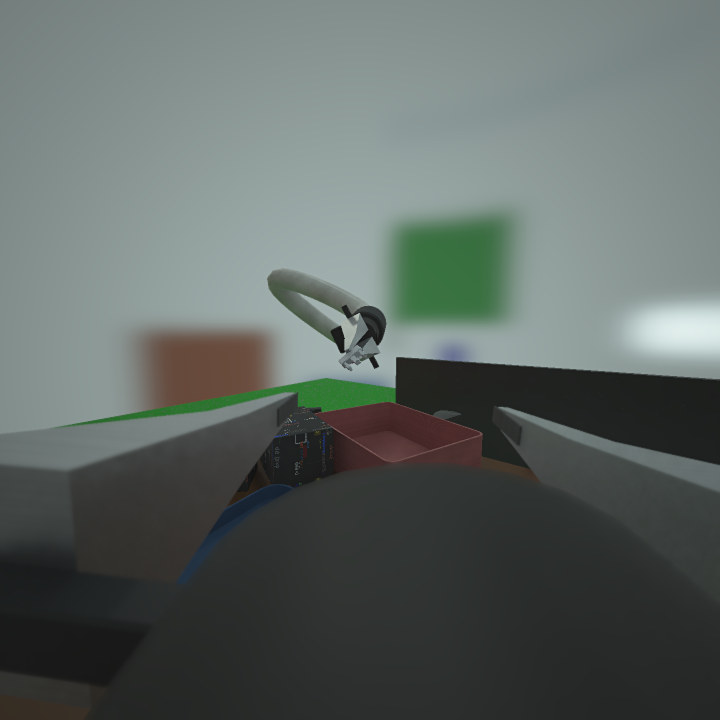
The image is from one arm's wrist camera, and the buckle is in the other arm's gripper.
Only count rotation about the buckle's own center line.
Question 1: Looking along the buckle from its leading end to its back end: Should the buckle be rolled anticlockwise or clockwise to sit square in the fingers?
clockwise
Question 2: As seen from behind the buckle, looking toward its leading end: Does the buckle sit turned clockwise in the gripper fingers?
yes
